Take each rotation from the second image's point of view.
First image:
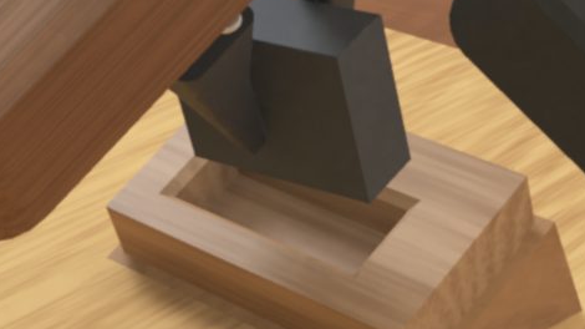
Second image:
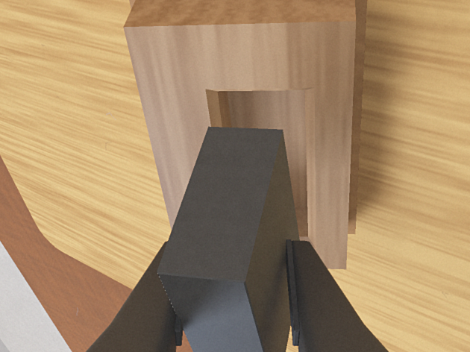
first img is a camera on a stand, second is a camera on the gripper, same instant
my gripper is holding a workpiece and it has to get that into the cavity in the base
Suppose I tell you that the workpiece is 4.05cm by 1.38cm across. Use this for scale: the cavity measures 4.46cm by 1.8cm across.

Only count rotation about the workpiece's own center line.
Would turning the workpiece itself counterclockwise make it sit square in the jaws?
no

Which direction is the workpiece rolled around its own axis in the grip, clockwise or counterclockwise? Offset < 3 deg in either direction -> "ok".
counterclockwise
